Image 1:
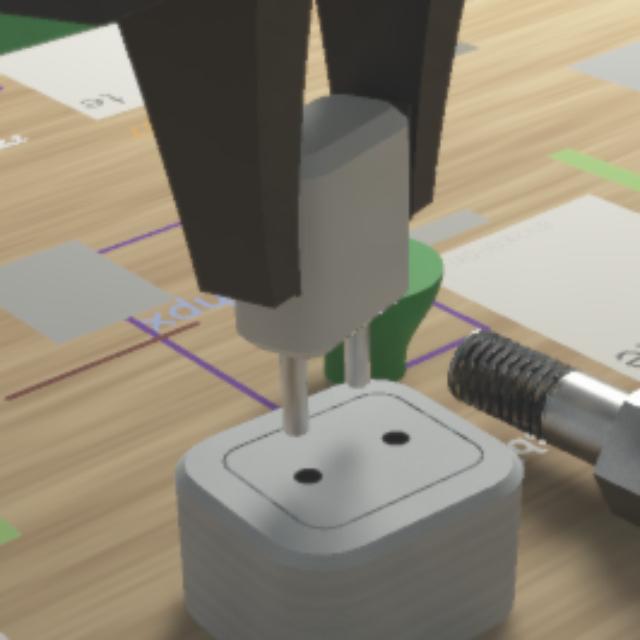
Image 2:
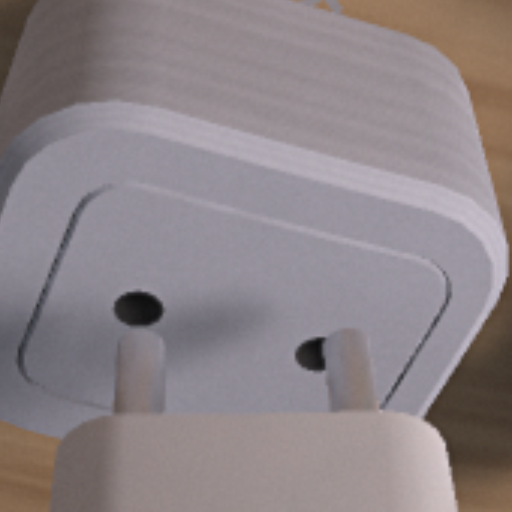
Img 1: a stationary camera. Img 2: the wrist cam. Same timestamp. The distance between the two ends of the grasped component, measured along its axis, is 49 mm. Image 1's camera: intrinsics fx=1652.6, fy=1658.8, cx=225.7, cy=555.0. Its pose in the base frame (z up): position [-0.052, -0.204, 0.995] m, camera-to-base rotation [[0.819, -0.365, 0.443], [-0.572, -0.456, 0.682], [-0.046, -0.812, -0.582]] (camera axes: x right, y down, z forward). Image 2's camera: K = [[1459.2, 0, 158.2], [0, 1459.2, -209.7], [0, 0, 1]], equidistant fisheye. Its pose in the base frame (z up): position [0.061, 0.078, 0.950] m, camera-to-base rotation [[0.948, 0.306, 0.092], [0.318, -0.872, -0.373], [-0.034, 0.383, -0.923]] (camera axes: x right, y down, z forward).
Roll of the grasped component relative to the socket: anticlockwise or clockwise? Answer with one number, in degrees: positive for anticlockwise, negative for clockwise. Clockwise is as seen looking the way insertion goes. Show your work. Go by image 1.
Across its leading end, its midline runs from (317, 404) to (338, 410)
Matched to the socket, that would run from (320, 403) to (335, 411)
So it's rolled about 19° anticlockwise
Answer: 19
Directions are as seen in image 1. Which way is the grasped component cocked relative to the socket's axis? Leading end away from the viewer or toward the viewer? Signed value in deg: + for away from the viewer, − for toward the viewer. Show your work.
If it were straight, the grasped component would be seen about 59° from end-on
It's seen about 61° from end-on
Its tail end leans 61 - 59 = 2° away from the viewer, so its leading end points toward the viewer
Answer: -2
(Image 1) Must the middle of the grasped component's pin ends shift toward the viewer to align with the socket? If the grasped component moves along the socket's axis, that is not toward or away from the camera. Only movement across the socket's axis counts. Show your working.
Image 1: leading end at (327, 407), socket at (352, 456)
Image 2: leading end at (244, 343), socket at (230, 333)
Let g be the gap along the axis, d the offset away from image 1's camera, and s the offset to the right in image 1
s ≈ -4.2 mm
In image 1 it looks 8.4 mm out along the axis: 0.84 g + 0.54 d = 8.4
In image 2 it looks 1.3 mm across the axis (right is positive): 0.85 d + 0.52 s = 1.3
Solving: g = 7.4 mm, d = 4.1 mm
Answer: yes
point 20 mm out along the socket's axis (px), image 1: (352, 352)
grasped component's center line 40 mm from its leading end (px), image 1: (319, 181)
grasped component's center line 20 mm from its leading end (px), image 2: (250, 501)
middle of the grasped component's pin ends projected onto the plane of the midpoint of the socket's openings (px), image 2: (243, 291)
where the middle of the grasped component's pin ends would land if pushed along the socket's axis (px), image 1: (328, 444)
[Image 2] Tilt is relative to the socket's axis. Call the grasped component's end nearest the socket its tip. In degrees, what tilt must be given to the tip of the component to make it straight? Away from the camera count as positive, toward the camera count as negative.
-2°
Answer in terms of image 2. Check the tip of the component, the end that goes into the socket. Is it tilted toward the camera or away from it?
Away from it
